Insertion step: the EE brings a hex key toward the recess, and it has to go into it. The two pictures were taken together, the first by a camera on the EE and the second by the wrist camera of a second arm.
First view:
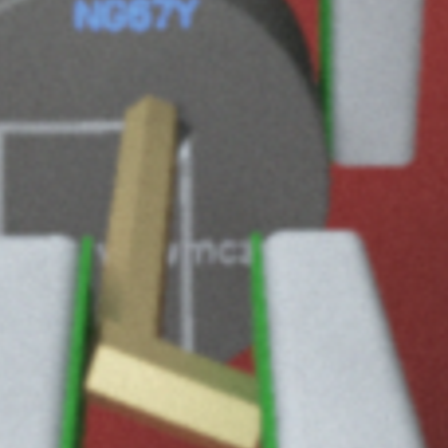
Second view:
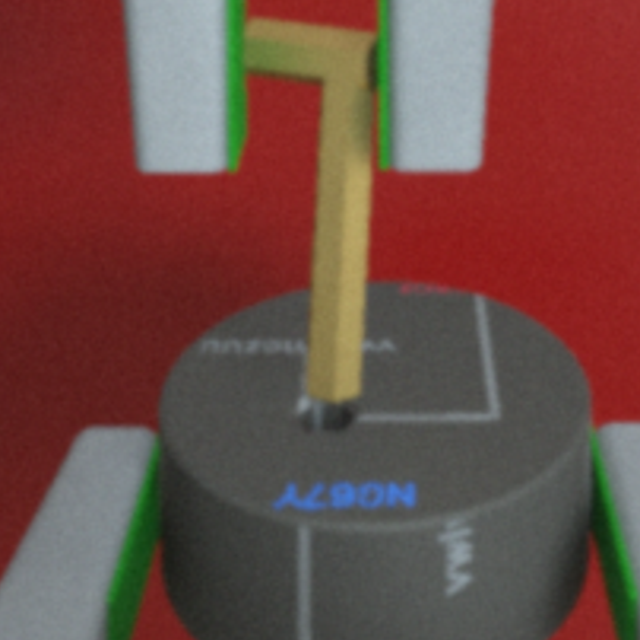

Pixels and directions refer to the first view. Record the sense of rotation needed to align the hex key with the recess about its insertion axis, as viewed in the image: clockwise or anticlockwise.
anticlockwise

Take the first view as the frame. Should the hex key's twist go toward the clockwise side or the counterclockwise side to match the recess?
counterclockwise

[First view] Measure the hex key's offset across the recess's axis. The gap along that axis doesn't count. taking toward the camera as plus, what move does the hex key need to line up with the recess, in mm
-4.1 mm

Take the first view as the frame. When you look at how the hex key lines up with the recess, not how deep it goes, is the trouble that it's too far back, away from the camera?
No

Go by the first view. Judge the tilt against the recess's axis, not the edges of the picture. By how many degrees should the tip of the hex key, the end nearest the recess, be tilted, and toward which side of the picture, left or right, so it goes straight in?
3° to the left

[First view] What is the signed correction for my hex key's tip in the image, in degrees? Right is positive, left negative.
-3°

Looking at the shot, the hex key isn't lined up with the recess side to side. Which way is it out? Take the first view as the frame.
Left

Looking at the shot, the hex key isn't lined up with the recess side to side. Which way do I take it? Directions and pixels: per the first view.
Right

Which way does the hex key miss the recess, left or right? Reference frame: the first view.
left

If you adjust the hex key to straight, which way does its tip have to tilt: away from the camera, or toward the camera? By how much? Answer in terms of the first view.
Away from the camera, 6 degrees
